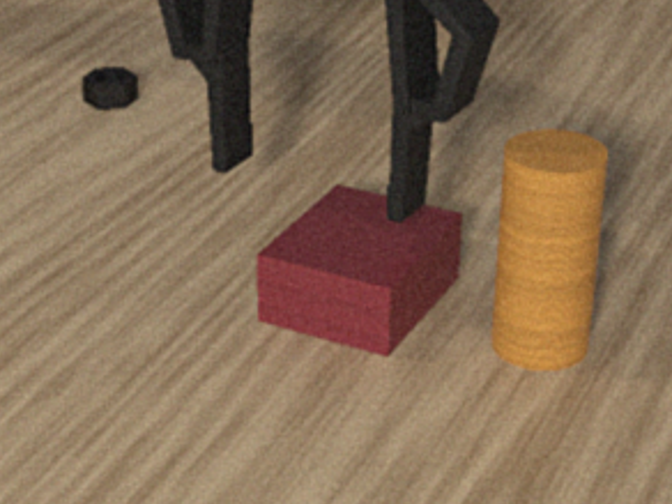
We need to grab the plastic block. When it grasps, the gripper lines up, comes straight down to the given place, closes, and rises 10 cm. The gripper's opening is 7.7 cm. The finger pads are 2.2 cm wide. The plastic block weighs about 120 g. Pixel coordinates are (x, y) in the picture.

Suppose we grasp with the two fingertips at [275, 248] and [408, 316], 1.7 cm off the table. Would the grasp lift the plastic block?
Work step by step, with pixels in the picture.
Way in: clear.
The fingers overlap it by 1.4 cm from their tips.
Width at the pads: 6.7 cm
Once gripped, the pads press on it about 10° from head-on.
Weight: about 120 g
Center of mass: [361, 266], 1.9 cm horizontally from the middle of where it's gripped
The pads can hold that.
Answer: Yes.
